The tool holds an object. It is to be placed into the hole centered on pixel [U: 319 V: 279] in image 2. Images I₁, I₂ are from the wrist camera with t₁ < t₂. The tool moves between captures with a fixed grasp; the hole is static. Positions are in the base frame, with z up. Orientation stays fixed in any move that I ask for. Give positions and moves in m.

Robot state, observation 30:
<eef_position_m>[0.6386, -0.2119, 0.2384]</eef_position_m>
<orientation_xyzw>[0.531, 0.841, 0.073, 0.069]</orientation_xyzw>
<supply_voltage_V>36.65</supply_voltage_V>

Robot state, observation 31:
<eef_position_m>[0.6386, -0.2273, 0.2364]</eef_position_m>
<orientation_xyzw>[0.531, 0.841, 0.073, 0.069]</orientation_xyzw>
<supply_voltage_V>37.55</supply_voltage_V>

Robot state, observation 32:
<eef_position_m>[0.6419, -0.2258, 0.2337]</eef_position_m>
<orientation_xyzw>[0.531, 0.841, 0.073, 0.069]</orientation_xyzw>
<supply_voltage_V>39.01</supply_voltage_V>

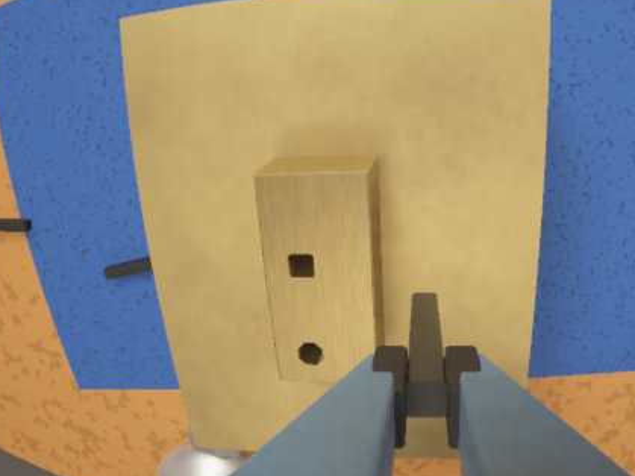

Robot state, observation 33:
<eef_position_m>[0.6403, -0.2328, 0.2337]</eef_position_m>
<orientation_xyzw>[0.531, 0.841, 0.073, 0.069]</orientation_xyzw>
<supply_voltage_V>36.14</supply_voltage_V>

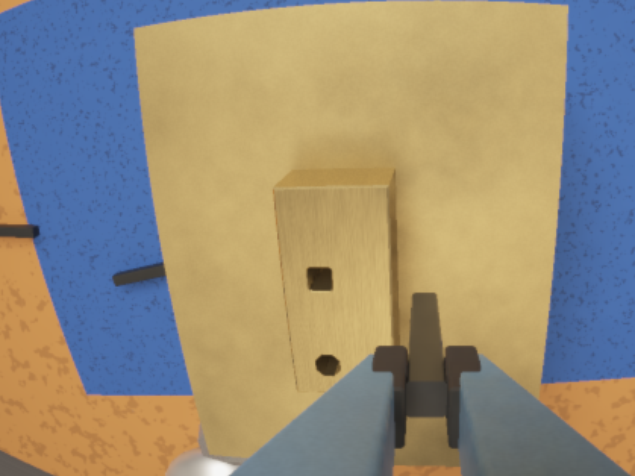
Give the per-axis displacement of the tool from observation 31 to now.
[0.0017, -0.0055, -0.0027]

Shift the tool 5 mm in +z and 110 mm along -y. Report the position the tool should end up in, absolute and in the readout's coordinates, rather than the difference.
[0.6403, -0.3428, 0.2387]
